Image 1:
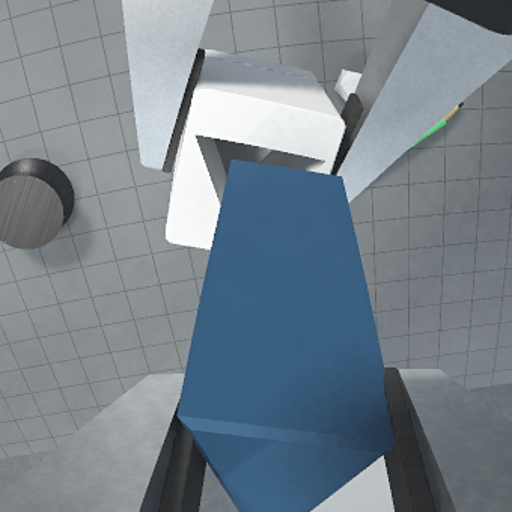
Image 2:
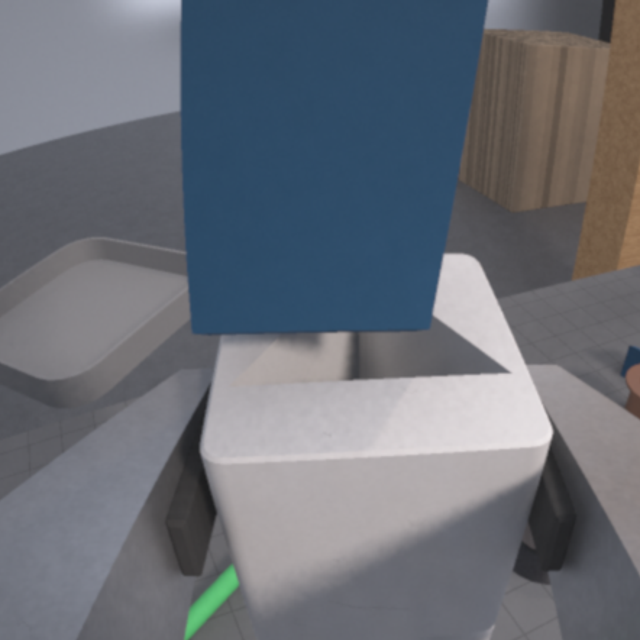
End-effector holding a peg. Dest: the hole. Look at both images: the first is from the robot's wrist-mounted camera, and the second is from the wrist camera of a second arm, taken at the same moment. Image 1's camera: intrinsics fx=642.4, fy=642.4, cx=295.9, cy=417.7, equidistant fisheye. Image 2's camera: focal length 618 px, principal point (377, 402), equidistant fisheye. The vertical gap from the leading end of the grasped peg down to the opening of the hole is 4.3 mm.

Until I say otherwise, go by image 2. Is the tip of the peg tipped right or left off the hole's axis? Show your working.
Tip at (307, 301)
30 mm back along its center line: (326, 17)
If it were straight, that would be at (292, 17)
The difference has a component of 34.3 px right
At about 11.44 px/mm, that's 34.3 / 11.44 = 3.0 mm
Its back end leans asin(3.0 / 30) = 6° that way, so its tip points left
Answer: left
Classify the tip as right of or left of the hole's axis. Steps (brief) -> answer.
Tip at (307, 301), hole at (366, 332)
Gap along the axis ≈ 4.3 mm
Pushed straight in, it lands at (309, 334)
Its miss has a component of 57.5 px left
Scale that way ≈ 8.89 px/mm
Offset = 57.5 / 8.89 = 6.5 mm
Answer: left
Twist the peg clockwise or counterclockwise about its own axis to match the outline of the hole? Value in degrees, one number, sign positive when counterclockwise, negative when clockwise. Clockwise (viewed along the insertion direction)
-5
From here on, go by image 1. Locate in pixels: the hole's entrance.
(252, 181)
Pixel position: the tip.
(281, 195)
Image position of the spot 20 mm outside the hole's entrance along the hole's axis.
(257, 219)
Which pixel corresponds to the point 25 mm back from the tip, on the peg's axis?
(281, 243)
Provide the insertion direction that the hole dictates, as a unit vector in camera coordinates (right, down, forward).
[-0.11, -0.68, 0.73]
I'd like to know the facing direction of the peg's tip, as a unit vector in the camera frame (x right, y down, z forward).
[-0.02, -0.66, 0.75]
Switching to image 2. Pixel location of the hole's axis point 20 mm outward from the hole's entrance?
(366, 162)
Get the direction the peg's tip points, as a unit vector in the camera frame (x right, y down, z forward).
[-0.11, 0.75, 0.65]
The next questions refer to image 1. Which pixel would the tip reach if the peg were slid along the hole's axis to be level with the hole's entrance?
(280, 187)
